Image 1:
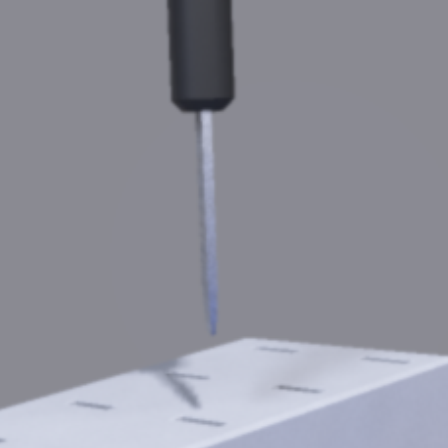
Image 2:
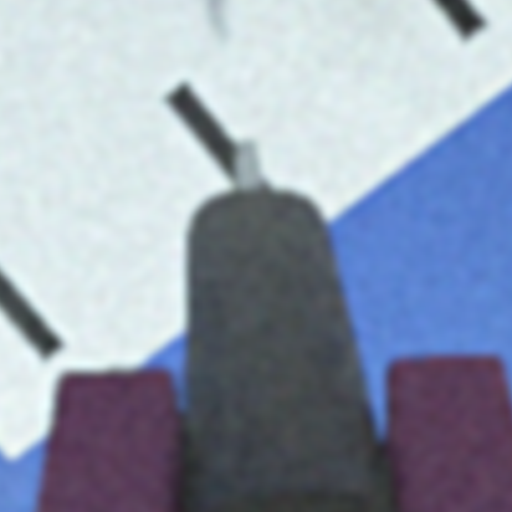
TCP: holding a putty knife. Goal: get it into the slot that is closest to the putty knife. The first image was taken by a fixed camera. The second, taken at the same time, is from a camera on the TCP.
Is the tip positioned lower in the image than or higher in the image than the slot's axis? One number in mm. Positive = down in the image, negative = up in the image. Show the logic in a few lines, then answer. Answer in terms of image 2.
Tip at (248, 191), slot at (217, 142)
Gap along the axis ≈ 15.4 mm
Pushed straight in, it lands at (258, 147)
Its miss has a component of 5.1 px down in the image
Scale that way ≈ 10.95 px/mm
Offset = 5.1 / 10.95 = 0.5 mm
Final answer: 0.5

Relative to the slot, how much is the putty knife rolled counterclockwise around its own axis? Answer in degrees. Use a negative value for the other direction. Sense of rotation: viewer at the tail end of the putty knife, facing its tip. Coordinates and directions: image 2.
-37

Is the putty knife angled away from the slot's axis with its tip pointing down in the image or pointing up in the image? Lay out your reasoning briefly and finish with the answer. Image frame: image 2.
Tip at (248, 191)
50 mm back along its center line: (264, 338)
If it were straight, that would be at (204, 386)
The difference has a component of 47.0 px up in the image
At about 14.42 px/mm, that's 47.0 / 14.42 = 3.3 mm
Its tail end leans asin(3.3 / 50) = 4° that way, so its tip points down in the image
Final answer: Down

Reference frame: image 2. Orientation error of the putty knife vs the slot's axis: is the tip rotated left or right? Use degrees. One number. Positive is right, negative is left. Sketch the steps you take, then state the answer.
Tip at (248, 191)
50 mm back along its center line: (264, 338)
If it were straight, that would be at (204, 386)
The difference has a component of 61.0 px right
At about 15.2 px/mm, that's 61.0 / 15.2 = 4.0 mm
Its tail end leans asin(4.0 / 50) = 5° that way, so its tip points left
Final answer: -5

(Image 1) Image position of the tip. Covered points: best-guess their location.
(211, 332)

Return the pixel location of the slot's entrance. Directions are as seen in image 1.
(200, 420)

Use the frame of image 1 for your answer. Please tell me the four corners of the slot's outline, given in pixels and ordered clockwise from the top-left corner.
(171, 418), (182, 415), (230, 422), (219, 426)

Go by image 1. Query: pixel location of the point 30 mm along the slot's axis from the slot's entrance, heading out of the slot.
(180, 251)

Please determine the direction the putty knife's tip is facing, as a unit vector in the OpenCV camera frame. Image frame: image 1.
[0.03, 1.00, 0.07]

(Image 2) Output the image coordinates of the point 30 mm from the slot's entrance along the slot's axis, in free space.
(191, 233)

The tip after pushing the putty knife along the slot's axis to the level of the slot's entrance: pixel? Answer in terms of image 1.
(221, 418)
